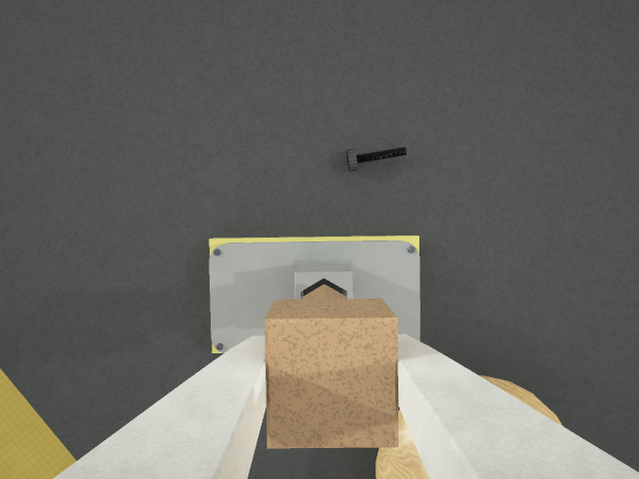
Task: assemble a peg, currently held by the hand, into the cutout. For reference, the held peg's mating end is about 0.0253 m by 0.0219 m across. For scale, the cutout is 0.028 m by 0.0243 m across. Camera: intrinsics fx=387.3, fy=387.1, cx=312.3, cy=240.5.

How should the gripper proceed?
It's lined up and straight, so guide it straight in.
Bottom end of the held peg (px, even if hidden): (324, 309)
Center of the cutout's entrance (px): (324, 304)
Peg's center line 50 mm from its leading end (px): (327, 339)
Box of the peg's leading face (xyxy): [304, 287, 344, 330]
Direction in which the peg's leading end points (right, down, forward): [0.01, -0.05, 1.00]
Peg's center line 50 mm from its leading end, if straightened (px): (327, 339)
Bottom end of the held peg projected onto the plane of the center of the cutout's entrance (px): (324, 304)
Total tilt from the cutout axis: 0°
